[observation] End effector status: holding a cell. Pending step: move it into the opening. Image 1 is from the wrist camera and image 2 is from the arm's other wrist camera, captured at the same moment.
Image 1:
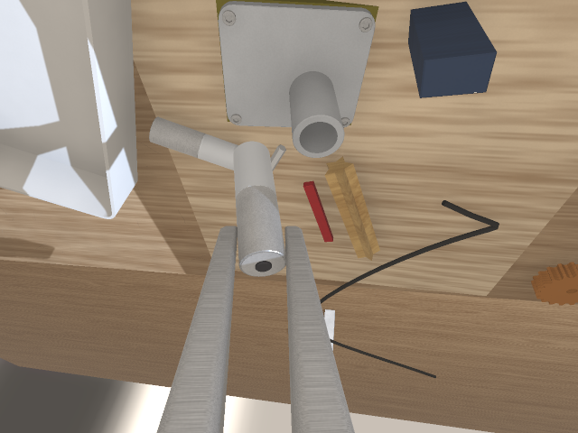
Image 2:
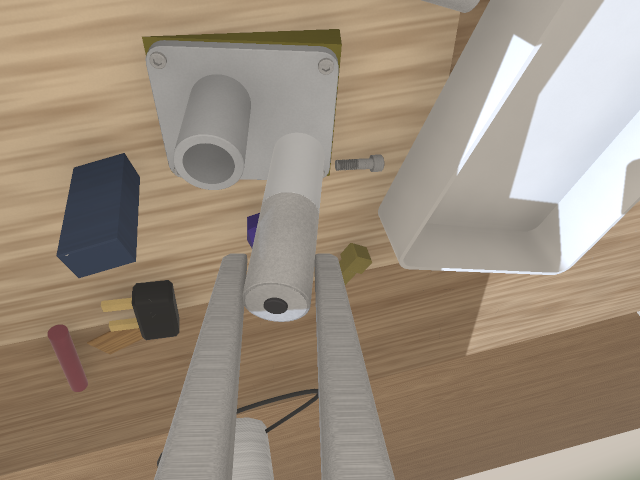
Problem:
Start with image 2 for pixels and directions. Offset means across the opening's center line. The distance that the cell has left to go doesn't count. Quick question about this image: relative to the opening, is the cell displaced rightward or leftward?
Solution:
It's displaced rightward.
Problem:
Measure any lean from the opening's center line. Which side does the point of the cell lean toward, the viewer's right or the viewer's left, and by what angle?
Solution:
The viewer's right, 6°
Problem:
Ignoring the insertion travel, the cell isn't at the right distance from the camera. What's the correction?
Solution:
Move it farther from the camera.
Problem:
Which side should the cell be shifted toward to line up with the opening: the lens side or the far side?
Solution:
the far side
